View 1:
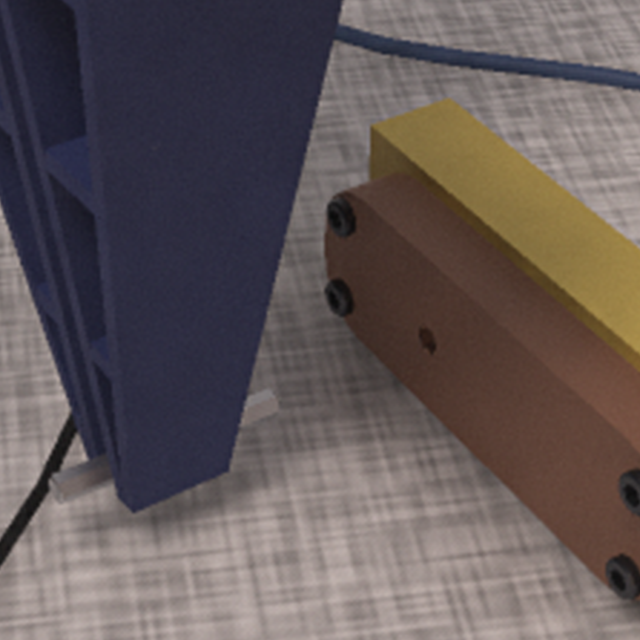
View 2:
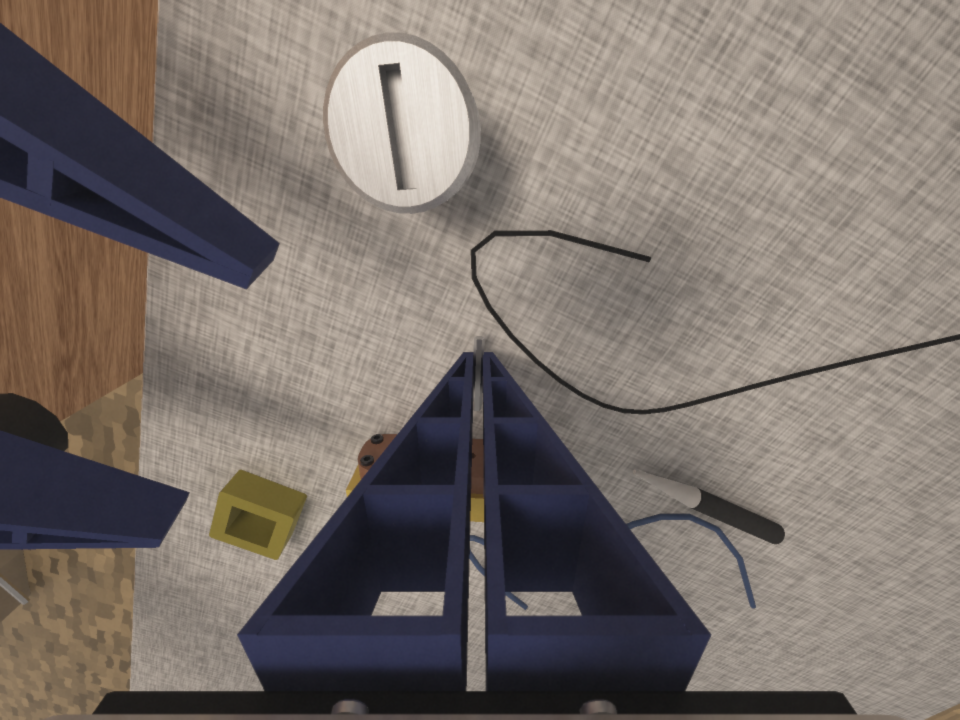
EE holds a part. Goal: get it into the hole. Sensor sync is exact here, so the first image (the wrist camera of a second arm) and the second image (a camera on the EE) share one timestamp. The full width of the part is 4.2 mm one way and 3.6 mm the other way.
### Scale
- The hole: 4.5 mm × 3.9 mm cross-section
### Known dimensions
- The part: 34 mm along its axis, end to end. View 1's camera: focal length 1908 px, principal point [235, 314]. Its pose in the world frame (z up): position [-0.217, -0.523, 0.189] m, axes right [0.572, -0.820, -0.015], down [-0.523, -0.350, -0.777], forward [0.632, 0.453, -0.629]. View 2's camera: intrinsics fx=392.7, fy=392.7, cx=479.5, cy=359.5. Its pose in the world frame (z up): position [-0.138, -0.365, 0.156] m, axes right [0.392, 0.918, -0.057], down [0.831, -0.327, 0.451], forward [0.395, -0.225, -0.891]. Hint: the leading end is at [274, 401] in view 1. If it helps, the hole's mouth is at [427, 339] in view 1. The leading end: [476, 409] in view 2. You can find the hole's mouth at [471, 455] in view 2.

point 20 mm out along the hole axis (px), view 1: [308, 388]
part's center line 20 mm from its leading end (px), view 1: [147, 453]
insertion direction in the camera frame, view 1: [0.86, -0.33, 0.39]
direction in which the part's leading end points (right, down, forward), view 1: [0.87, -0.33, 0.38]
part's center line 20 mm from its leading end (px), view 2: [478, 368]
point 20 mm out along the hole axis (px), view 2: [472, 419]
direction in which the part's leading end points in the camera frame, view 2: [-0.03, 0.89, 0.45]
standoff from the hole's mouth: 24.4 mm
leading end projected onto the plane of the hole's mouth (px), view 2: [475, 453]
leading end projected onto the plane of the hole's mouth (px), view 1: [419, 342]
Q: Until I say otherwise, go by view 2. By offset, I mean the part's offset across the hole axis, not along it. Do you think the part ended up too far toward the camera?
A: No
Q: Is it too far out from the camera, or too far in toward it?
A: Too far out from the camera, 1.7 mm.
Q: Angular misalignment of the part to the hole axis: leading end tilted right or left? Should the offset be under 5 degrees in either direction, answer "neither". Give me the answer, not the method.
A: neither
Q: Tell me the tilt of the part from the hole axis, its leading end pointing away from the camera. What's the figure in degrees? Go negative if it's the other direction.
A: 0
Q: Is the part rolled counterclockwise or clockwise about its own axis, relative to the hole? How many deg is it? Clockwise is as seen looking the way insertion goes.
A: Can't tell exactly from this view: somewhere between 5 degrees clockwise and 24 degrees counterclockwise. A closer look or another angle would help.
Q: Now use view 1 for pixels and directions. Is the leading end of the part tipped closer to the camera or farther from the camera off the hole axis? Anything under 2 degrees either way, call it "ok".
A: ok
